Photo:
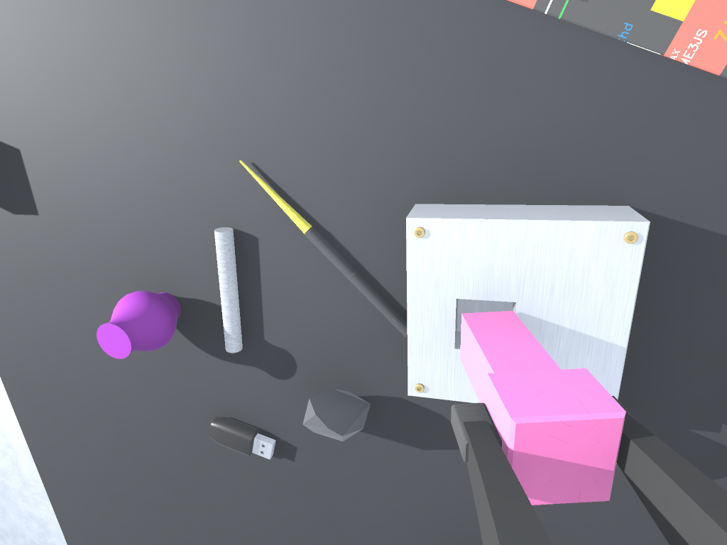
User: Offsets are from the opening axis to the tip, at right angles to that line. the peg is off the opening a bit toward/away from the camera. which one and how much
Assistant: away, 2 mm
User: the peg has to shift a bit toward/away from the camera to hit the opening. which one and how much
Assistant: toward, 2 mm
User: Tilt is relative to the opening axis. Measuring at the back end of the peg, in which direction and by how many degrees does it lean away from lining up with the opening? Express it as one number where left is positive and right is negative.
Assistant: -16°
